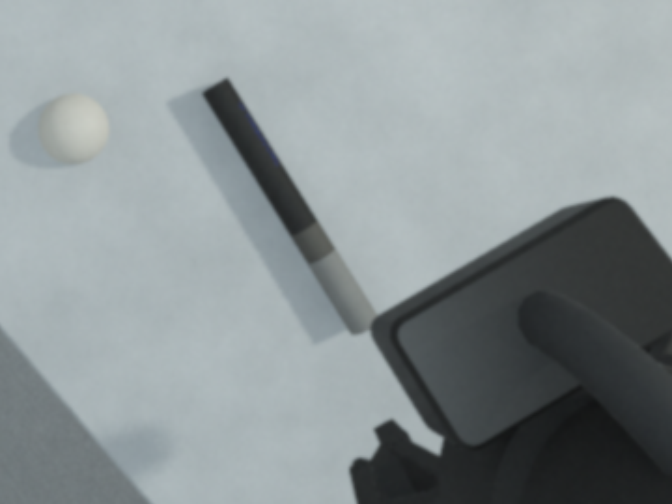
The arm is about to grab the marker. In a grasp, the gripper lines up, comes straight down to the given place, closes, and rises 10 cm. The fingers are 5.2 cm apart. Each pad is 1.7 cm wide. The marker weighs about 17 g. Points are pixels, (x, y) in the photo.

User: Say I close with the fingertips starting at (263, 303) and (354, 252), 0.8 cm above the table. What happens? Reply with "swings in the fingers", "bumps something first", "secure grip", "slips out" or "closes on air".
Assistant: secure grip
